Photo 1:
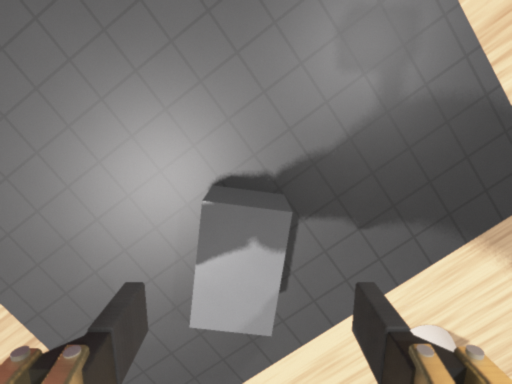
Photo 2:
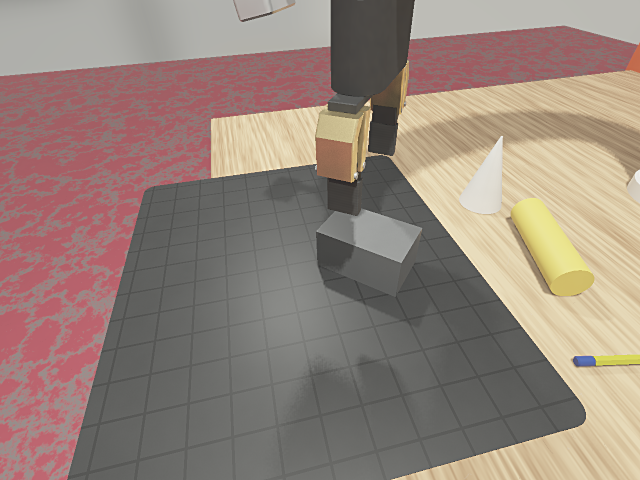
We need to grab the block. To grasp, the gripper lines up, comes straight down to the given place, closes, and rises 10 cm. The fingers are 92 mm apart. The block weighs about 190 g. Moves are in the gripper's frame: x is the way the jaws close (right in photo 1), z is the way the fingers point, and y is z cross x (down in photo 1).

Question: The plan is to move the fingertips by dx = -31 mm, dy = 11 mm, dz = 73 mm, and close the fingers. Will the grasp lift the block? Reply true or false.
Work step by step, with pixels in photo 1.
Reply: Open fingertips: [139, 258] and [272, 258]
Their height above the table: 23 mm
Way in: a finger hits the block at [278, 291].
Answer: false

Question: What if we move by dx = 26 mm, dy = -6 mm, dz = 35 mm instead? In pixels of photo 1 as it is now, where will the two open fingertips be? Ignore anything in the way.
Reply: [215, 260] and [379, 260]

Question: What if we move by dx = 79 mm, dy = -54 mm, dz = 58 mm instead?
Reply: [306, 169] and [457, 170]

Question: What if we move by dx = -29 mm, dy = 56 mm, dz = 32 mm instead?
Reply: [124, 357] and [279, 357]
